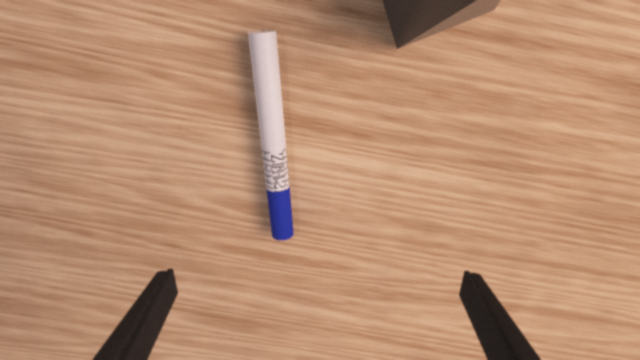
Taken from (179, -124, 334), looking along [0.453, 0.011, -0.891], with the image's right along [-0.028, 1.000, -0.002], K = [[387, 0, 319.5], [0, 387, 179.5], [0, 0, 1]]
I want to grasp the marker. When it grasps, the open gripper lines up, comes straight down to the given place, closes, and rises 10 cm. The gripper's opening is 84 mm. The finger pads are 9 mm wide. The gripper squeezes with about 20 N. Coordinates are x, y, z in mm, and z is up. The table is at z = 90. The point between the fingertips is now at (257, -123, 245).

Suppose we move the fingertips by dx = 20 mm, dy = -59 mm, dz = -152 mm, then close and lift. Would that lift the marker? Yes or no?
Yes

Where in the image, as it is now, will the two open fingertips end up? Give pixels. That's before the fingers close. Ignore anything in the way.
(167, 145) and (293, 146)
